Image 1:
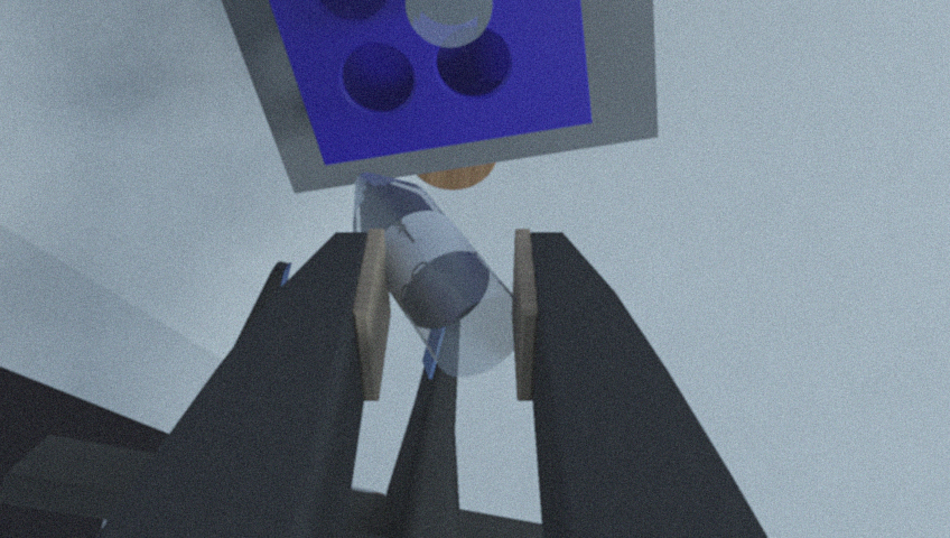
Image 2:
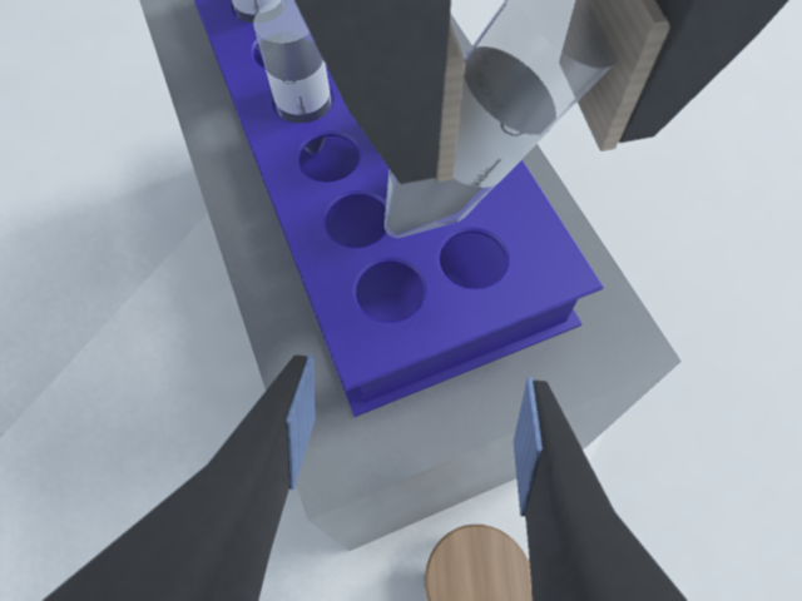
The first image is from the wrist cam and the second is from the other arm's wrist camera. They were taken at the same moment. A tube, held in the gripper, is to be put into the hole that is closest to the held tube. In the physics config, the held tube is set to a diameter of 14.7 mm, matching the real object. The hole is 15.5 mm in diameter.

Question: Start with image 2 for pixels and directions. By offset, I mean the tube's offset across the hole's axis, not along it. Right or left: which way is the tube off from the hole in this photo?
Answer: It's off to the right.
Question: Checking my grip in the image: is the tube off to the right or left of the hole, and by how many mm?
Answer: Right, 1.7 mm
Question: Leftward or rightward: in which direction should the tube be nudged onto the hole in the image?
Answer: Leftward
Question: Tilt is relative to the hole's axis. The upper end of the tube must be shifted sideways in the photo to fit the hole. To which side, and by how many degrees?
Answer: Left, 28°
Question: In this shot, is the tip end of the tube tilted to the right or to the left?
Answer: It's tilted to the left.
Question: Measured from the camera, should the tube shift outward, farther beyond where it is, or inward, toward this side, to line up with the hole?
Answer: Outward
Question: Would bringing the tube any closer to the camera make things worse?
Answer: Yes
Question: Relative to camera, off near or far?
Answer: Near
